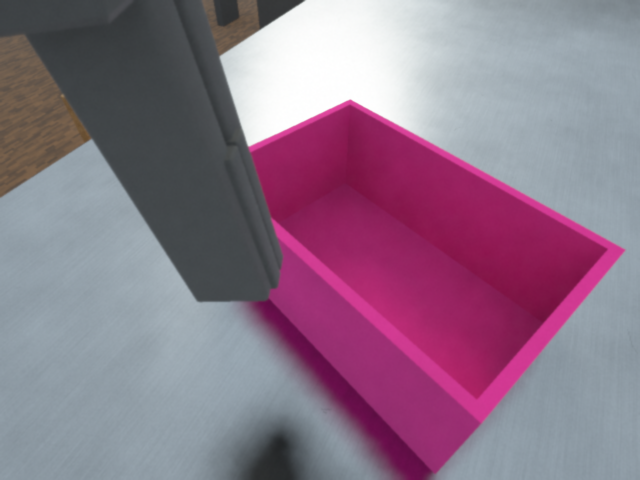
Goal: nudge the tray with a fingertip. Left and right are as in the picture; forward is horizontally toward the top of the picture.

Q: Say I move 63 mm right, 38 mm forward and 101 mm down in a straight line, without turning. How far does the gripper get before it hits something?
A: About 24 mm
